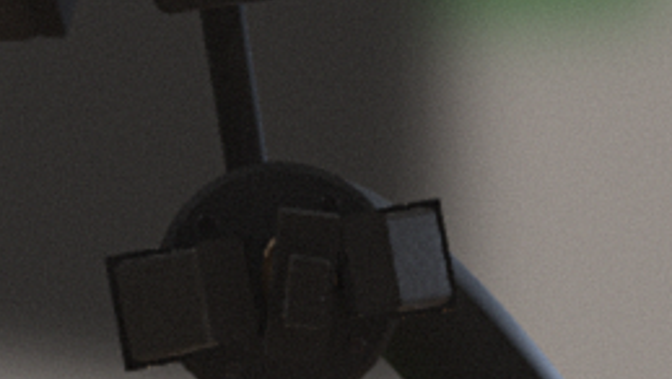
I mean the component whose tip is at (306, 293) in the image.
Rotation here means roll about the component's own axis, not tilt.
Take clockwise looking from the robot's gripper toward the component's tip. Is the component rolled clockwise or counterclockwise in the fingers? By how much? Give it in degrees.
Counterclockwise, 16°
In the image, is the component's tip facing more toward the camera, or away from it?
Toward
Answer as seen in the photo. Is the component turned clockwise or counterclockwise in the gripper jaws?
Clockwise
